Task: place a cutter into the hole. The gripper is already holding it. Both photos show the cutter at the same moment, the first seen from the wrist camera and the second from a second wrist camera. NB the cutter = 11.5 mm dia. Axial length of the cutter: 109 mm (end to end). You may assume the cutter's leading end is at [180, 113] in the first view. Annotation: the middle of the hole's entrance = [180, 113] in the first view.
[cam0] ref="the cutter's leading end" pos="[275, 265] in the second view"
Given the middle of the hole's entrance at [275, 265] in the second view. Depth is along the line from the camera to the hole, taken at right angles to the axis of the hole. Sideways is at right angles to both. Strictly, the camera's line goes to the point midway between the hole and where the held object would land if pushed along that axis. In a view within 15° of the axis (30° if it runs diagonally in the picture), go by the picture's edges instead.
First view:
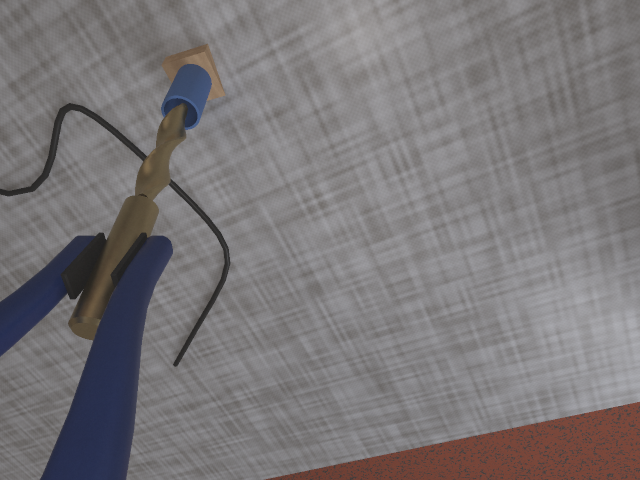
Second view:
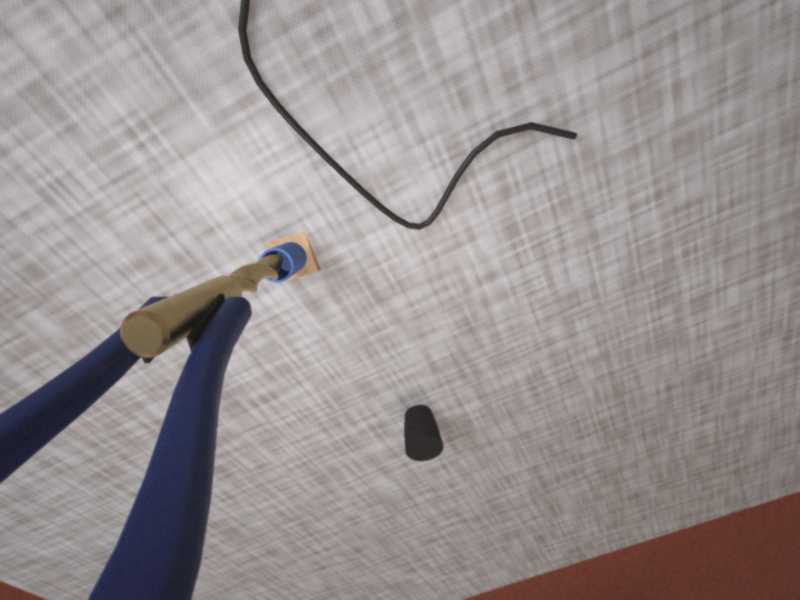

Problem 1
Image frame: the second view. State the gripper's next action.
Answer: It's lined up and straight, so slide it straight in.
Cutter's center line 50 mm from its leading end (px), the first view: [150, 187]
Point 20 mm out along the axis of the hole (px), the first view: [170, 139]
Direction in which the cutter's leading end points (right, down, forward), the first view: [0.00, -0.74, 0.67]
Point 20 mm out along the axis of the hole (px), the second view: [262, 272]
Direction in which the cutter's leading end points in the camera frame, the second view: [0.00, -0.23, 0.97]
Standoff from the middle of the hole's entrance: 0 mm
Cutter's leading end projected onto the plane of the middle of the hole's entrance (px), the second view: [275, 265]
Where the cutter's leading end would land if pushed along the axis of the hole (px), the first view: [180, 113]
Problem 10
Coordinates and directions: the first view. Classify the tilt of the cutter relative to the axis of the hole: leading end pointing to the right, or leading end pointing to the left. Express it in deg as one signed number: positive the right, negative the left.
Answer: 0
